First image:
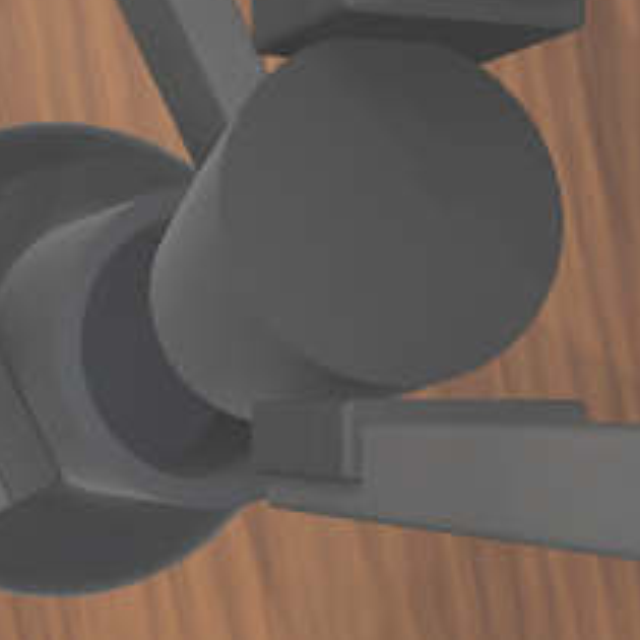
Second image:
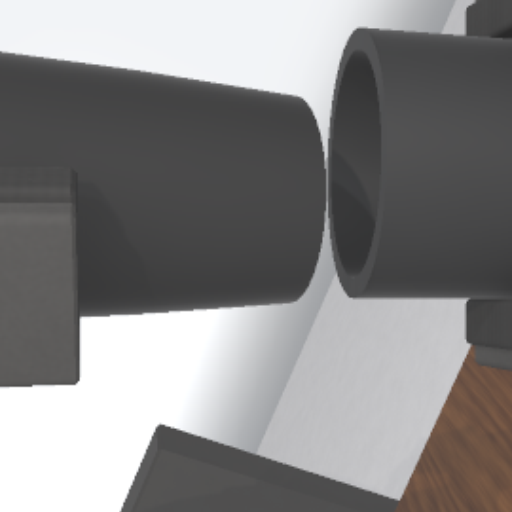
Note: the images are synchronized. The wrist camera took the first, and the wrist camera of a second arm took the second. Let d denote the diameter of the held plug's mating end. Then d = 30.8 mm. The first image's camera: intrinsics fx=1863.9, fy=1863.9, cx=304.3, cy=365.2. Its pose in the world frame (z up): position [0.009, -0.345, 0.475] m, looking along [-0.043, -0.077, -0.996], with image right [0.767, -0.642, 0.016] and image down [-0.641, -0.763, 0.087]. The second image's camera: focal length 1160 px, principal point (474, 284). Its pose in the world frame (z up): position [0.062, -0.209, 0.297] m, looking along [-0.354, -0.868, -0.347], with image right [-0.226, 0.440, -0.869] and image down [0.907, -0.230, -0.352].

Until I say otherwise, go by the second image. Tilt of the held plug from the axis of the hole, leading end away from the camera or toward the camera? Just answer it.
away
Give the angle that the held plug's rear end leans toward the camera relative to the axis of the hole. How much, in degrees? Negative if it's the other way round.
+9
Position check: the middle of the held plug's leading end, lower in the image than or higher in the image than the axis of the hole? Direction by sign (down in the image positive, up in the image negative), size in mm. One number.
+5.2
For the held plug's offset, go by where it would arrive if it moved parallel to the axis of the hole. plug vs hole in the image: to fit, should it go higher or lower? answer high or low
high
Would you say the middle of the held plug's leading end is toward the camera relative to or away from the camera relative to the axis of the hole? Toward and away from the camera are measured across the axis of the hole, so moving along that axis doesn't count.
toward
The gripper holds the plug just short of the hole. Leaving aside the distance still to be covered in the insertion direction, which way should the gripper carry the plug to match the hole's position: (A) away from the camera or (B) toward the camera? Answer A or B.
A
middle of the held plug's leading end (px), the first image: (273, 298)
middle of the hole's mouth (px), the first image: (215, 344)
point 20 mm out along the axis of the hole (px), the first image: (274, 339)
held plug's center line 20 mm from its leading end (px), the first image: (325, 259)
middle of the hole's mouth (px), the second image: (353, 164)
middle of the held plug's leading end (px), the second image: (289, 199)
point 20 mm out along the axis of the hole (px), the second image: (207, 158)
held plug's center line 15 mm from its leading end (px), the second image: (178, 195)
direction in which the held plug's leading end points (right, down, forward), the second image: [0.88, 0.01, 0.47]
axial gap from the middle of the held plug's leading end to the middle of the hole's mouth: 9.4 mm
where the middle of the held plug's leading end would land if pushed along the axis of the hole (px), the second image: (357, 201)
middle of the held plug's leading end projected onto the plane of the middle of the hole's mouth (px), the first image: (246, 303)
